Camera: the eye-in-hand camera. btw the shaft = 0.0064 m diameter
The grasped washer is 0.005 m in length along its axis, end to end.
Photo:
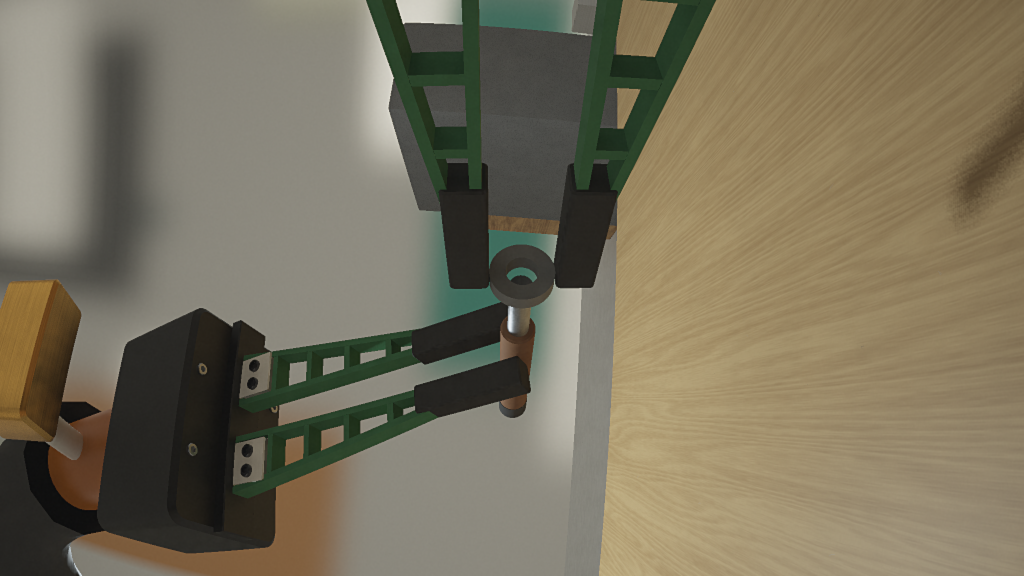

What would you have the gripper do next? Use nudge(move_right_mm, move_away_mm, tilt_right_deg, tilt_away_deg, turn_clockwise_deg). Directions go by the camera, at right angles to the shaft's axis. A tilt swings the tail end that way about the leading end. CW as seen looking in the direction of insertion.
nudge(0.0, 0.0, 0, 0, 0)
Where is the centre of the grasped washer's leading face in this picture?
[521, 280]
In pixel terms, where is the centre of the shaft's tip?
[521, 285]
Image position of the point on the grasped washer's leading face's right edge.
[553, 283]
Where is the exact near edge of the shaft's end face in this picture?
[520, 295]
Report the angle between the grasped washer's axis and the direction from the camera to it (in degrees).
33 degrees
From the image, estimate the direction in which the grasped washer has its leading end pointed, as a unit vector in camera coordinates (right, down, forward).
[-0.02, 0.53, 0.85]
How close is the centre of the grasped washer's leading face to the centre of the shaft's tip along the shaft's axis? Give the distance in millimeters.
2 mm
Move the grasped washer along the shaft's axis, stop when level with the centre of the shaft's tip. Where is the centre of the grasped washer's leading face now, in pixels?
[521, 285]
